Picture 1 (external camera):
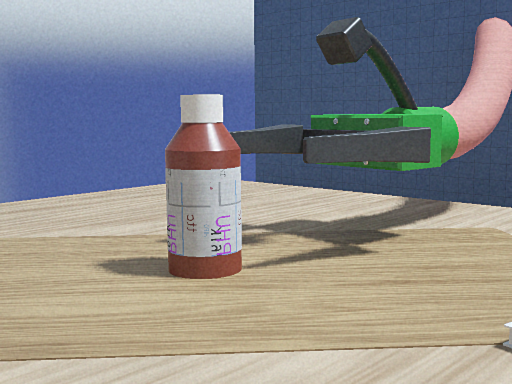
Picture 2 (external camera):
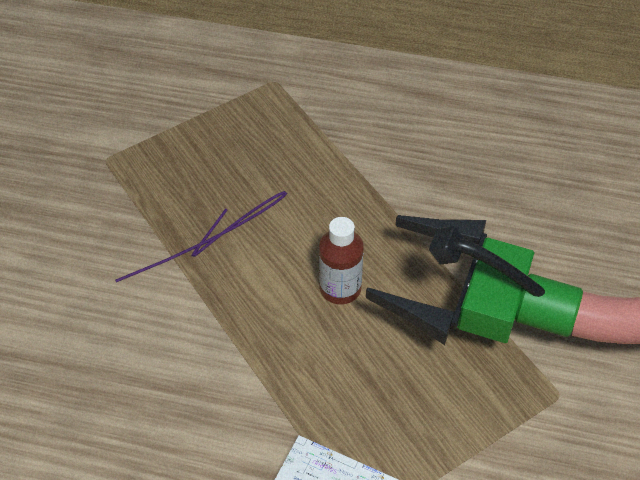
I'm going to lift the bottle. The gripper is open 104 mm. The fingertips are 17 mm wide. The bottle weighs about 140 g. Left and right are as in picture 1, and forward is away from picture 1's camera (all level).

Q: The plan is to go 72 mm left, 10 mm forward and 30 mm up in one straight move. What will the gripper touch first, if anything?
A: The bottle
